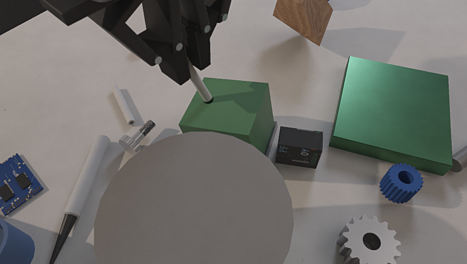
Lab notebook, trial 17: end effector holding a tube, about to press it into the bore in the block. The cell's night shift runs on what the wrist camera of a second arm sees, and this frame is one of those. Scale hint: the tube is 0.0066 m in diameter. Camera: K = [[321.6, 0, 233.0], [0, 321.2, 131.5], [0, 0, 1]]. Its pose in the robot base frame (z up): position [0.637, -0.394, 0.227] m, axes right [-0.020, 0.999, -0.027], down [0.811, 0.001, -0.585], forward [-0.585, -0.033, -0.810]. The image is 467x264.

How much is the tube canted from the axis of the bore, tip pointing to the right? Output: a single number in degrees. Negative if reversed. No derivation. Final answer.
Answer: 10
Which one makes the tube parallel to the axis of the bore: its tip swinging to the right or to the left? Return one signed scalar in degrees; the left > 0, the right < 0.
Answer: 10
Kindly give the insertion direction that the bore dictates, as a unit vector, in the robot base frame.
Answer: [0.05, 0.16, -0.99]
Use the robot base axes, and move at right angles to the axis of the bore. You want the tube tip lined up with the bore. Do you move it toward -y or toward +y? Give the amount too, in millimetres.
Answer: 0 mm
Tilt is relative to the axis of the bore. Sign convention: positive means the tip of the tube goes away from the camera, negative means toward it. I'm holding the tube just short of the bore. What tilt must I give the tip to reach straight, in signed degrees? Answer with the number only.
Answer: 7
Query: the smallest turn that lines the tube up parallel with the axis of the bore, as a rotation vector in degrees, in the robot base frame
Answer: [-12, 3, 0]
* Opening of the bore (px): (208, 100)
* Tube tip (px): (207, 98)
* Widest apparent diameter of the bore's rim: 10 px
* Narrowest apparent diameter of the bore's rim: 7 px
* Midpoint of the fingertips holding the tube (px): (186, 67)
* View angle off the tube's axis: 55°
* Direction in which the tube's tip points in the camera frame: [0.39, 0.63, 0.68]
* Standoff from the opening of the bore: 2 mm
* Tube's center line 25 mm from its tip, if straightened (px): (198, 72)
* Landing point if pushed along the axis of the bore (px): (208, 100)
